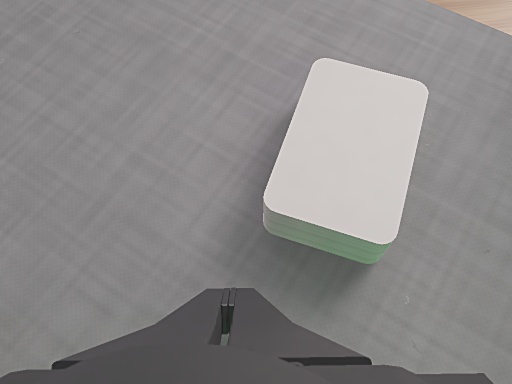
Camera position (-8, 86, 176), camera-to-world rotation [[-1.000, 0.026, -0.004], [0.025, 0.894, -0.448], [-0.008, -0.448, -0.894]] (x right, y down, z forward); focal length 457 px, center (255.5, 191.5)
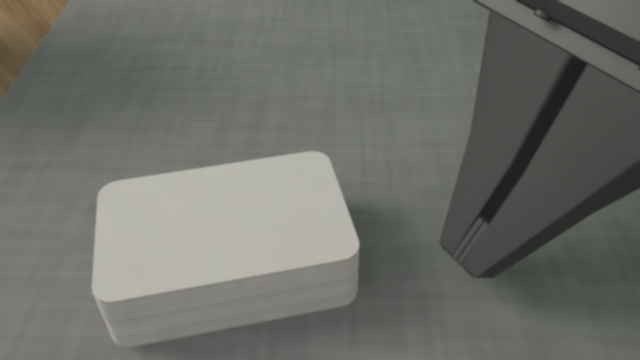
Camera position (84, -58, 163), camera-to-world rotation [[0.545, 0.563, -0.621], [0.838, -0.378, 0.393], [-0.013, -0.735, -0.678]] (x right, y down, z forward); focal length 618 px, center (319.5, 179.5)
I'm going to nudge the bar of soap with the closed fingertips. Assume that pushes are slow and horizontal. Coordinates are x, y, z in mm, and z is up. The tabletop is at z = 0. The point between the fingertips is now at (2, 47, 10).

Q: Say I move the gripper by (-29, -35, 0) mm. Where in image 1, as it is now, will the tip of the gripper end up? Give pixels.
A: (302, 210)

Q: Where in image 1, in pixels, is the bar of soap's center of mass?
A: (345, 156)

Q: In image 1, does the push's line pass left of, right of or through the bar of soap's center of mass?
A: Through it

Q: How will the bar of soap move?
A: It slides along with almost no turn.
